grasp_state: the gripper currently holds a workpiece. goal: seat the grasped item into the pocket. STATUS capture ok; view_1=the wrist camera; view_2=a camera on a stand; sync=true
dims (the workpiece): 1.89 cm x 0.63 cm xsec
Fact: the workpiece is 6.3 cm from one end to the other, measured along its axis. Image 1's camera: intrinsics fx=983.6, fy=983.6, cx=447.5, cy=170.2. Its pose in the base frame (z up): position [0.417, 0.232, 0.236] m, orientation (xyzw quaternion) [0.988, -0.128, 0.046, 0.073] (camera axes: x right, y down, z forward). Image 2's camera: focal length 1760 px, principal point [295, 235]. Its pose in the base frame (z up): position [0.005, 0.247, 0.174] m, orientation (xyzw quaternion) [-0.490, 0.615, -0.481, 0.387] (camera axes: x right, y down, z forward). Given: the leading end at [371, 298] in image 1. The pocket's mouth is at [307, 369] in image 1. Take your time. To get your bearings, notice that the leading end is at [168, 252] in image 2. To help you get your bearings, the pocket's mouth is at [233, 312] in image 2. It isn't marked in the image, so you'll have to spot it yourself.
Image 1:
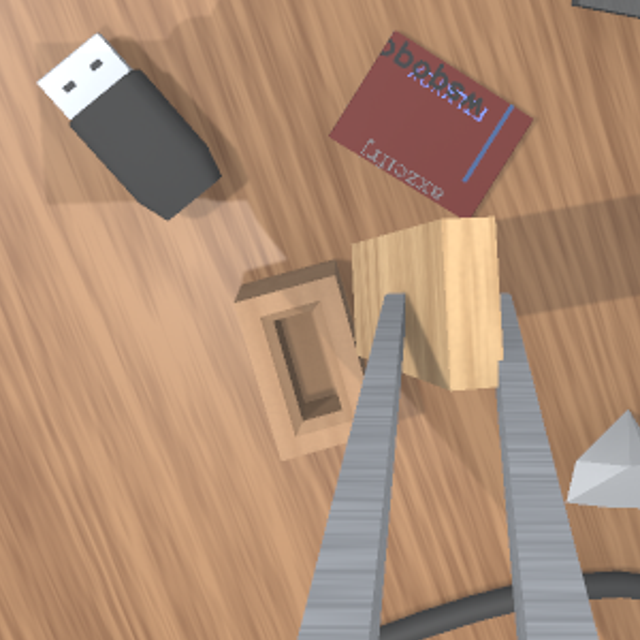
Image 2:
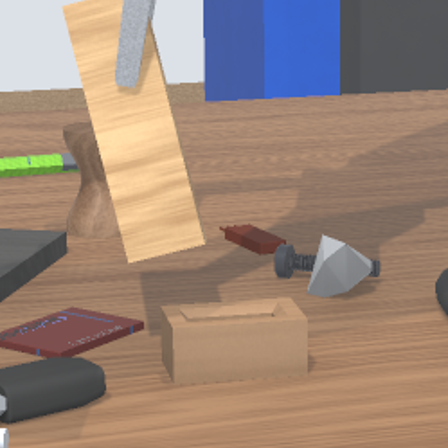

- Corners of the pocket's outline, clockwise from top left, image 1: [272, 323], [313, 312], [342, 413], [302, 425]
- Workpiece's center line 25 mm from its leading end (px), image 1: [402, 299]
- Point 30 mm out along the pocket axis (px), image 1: [302, 433]
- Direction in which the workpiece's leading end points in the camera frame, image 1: [-0.25, 0.12, 0.96]
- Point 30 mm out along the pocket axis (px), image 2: [231, 187]
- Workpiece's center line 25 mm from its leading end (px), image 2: [142, 151]
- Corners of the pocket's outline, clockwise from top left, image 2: [187, 310], [271, 305], [278, 313], [193, 319]
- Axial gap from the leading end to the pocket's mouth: 11 mm
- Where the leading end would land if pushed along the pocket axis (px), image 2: [169, 298]
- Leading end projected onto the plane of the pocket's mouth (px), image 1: [369, 282]

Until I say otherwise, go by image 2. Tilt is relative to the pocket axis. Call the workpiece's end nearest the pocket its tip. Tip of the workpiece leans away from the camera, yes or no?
No

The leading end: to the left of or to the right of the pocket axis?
Left

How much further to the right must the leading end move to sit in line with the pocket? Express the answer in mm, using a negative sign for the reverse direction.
+15

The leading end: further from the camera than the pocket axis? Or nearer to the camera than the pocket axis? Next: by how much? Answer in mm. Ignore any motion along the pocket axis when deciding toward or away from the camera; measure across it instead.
13 mm further

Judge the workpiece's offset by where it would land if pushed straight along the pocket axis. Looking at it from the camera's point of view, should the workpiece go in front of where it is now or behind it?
front

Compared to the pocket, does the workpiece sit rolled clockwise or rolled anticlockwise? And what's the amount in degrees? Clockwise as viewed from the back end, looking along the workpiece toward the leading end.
14° clockwise

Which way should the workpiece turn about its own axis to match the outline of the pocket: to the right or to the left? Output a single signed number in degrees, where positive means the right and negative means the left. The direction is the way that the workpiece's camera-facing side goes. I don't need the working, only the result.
+14

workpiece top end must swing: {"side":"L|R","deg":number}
{"side":"R","deg":13}

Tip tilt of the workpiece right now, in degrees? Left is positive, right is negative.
-13°

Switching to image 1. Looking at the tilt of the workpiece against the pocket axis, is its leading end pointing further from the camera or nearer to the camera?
Further
